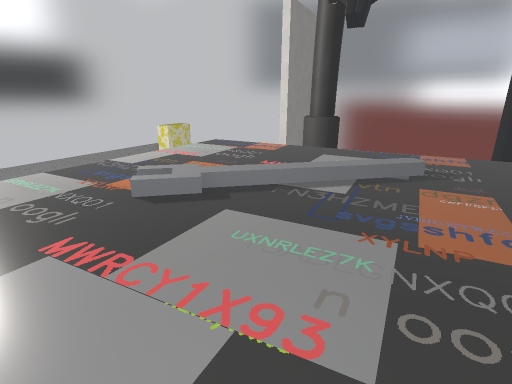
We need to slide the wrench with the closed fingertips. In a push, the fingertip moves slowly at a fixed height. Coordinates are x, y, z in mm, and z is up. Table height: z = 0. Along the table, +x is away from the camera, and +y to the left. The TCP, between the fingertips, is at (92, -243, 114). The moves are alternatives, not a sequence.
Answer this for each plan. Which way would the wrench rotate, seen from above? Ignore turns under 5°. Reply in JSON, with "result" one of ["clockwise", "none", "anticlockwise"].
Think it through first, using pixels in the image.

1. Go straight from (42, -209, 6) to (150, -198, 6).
Center of mass: (279, 173)
Path: (308, 192) to (279, 159)
Looking along the push, its line passes 10 mm right of the center of mass.
Pushing on the right turns it counterclockwise.
Answer: {"result": "anticlockwise"}

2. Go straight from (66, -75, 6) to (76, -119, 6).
Center of mass: (279, 173)
Path: (114, 180) to (179, 177)
The line of the push goes through the center of mass.
That leaves almost no lever to turn it.
Answer: {"result": "none"}
